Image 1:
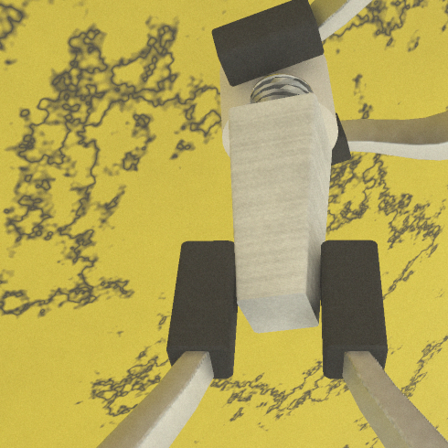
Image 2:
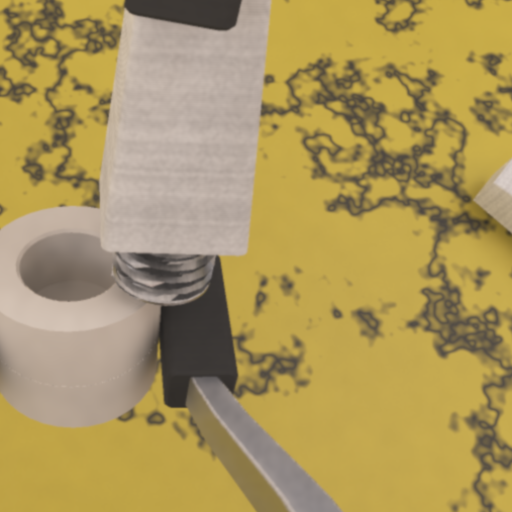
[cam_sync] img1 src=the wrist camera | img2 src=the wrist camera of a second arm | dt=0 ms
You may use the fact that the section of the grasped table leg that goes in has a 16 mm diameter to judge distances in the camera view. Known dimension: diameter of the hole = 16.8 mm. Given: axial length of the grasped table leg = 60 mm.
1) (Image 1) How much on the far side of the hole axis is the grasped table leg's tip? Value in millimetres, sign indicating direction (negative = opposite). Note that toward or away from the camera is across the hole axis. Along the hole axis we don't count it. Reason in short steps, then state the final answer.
Image 1: tip at [282, 97], hole at [280, 137]
Image 2: tip at [160, 275], hole at [70, 263]
Let g be the gap along the axis, d the offset away from image 1's camera, and s the offset to the right in image 1
s ≈ 1.5 mm
In image 1 it looks -9.5 mm out along the axis: 0.74 g + 0.68 d = -9.5
In image 2 it looks 14.2 mm across the axis (right is positive): -0.98 d - 0.22 s = 14.2
Solving: g = 0.8 mm, d = -14.8 mm
=> -14.8

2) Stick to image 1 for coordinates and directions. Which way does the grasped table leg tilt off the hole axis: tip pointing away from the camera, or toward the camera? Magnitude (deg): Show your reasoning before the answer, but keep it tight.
If it were straight, the grasped table leg would be seen about 44° from end-on
It's seen about 42° from end-on
Its back end leans 44 - 42 = 2° toward the camera, so its tip points away from the camera
=> 2° away

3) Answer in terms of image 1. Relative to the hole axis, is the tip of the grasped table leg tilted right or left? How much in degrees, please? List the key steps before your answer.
Tip at [282, 97]
50 mm back along its center line: [279, 270]
If it were straight, that would be at [301, 273]
The difference has a component of 21.8 px left
At about 5.01 px/mm, that's 21.8 / 5.01 = 4.4 mm
Its back end leans asin(4.4 / 50) = 5° that way, so its tip points right
=> 5° right
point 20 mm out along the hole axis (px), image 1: [286, 198]
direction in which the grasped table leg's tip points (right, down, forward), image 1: [0.01, -0.82, 0.58]
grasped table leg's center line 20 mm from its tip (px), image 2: [174, 165]
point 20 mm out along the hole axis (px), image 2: [65, 161]
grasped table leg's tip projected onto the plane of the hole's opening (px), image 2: [160, 279]
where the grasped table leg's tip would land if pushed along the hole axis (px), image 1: [282, 94]
